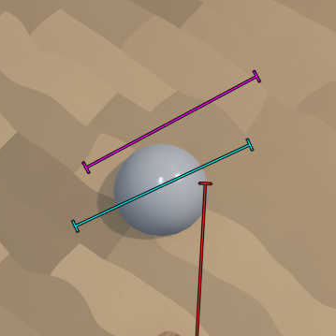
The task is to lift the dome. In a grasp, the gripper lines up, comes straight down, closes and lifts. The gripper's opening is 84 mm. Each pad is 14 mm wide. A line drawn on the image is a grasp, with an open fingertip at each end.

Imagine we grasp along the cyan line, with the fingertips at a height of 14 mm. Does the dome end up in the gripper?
No.
